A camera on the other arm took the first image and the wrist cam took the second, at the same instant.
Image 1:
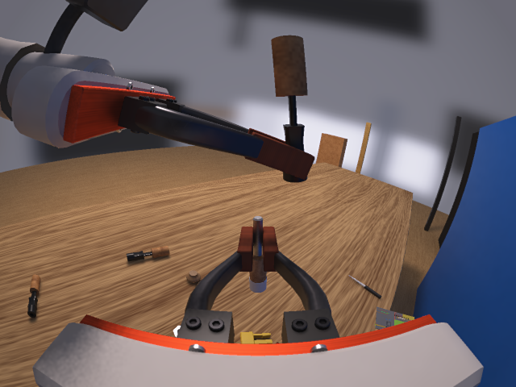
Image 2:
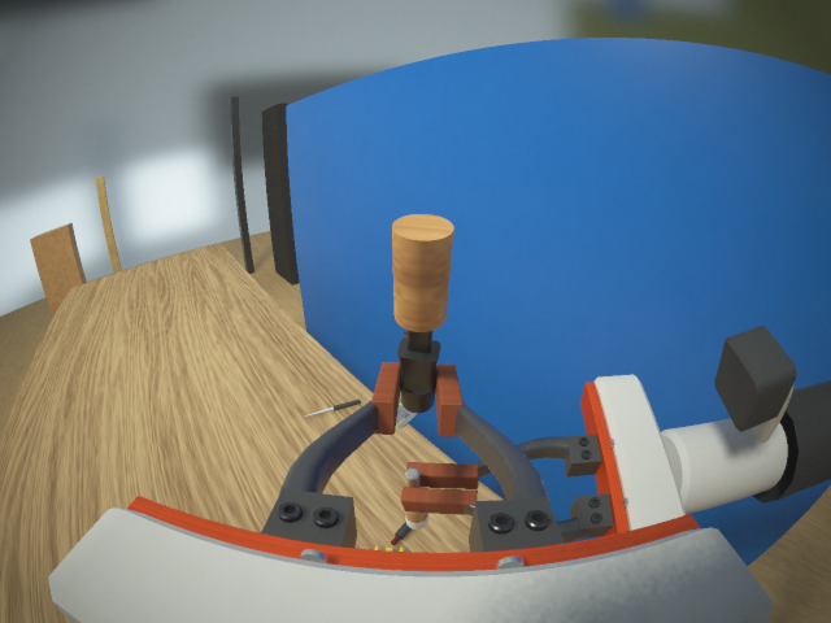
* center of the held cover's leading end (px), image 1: (295, 178)
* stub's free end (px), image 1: (257, 217)
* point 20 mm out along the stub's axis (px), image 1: (257, 188)
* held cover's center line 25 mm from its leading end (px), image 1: (294, 138)
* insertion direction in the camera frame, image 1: [0.00, 0.94, 0.33]
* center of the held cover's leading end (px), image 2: (417, 399)
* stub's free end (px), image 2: (412, 472)
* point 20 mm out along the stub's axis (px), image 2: (410, 450)
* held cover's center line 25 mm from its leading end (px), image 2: (418, 363)
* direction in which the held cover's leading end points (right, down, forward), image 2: [-0.01, 0.77, 0.64]
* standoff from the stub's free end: 27 mm
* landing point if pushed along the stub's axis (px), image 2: (419, 433)
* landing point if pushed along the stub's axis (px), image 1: (292, 217)

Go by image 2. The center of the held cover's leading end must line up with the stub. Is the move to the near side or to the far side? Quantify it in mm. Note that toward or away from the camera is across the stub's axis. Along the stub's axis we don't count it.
23 mm to the near side

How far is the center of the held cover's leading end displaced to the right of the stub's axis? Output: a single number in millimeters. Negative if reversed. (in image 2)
+5

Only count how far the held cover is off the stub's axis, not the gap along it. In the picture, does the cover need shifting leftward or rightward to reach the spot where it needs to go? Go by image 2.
It needs shifting leftward.

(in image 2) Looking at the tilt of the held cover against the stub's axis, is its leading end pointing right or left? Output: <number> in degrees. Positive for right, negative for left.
-2.8

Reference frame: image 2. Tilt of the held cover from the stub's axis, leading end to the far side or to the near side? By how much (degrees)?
5.3° to the far side

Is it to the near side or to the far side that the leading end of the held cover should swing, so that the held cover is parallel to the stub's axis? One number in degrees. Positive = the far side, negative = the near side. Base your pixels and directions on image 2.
-5.3

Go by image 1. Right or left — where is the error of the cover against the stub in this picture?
Right
